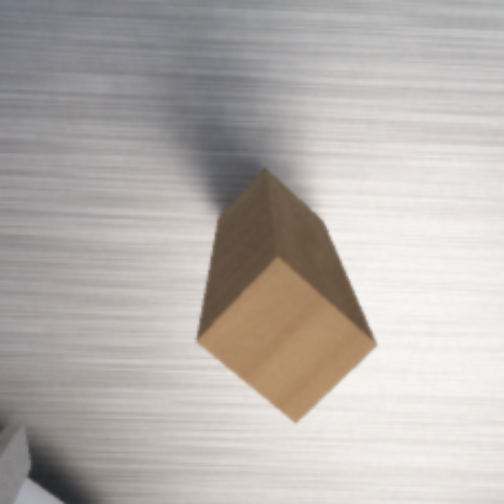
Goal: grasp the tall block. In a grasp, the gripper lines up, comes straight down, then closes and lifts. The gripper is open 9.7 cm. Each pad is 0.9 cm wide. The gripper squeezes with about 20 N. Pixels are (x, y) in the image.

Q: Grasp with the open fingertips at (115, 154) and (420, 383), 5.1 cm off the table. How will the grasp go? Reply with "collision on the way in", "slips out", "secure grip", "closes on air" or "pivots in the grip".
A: secure grip
